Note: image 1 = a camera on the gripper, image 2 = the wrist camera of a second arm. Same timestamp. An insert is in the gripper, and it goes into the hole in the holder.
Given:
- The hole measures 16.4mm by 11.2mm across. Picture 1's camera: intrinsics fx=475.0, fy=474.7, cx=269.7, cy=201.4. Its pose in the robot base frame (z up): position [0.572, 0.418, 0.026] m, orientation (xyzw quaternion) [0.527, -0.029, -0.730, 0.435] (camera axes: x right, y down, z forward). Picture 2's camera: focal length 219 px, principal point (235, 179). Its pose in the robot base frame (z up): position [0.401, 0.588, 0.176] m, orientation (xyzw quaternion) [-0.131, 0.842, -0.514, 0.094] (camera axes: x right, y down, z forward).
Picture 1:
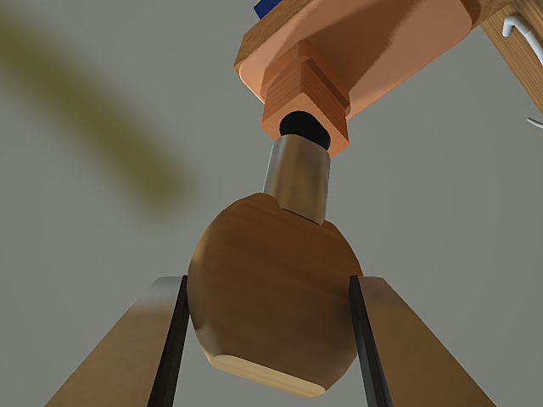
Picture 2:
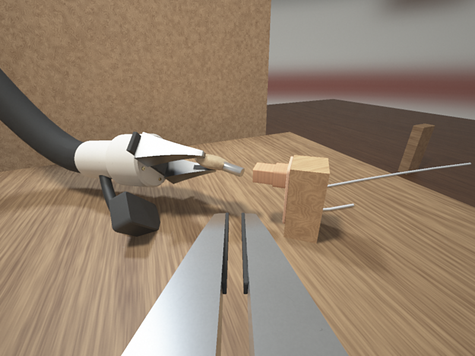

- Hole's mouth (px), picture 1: (305, 135)
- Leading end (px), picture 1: (301, 153)
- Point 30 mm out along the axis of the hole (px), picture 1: (304, 198)
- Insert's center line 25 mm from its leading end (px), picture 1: (290, 230)
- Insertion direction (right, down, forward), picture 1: [0.07, -0.60, 0.79]
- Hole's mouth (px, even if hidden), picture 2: (255, 172)
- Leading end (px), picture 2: (242, 172)
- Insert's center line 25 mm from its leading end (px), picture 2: (223, 165)
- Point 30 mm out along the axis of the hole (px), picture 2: (230, 169)
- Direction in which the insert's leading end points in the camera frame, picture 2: [0.90, 0.34, -0.28]
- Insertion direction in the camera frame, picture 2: [0.95, 0.12, -0.29]
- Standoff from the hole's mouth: 14 mm
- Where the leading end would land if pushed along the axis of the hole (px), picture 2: (254, 174)
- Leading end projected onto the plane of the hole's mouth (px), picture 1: (302, 126)

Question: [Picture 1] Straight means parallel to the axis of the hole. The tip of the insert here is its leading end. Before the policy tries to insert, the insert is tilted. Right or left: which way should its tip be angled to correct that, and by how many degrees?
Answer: Left, 5 degrees

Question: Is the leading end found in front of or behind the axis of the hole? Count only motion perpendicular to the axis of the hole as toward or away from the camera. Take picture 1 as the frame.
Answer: In front

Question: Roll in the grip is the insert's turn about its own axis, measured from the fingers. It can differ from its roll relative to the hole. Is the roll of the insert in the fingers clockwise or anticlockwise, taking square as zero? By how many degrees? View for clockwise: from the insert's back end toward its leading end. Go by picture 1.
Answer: Clockwise, 27 degrees

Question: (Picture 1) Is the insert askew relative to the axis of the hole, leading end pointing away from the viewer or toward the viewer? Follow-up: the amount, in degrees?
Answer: Toward, 12 degrees

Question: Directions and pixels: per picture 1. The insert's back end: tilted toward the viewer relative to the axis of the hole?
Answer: No

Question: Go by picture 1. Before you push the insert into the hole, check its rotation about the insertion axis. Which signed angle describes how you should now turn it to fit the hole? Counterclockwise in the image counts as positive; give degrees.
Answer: -20°
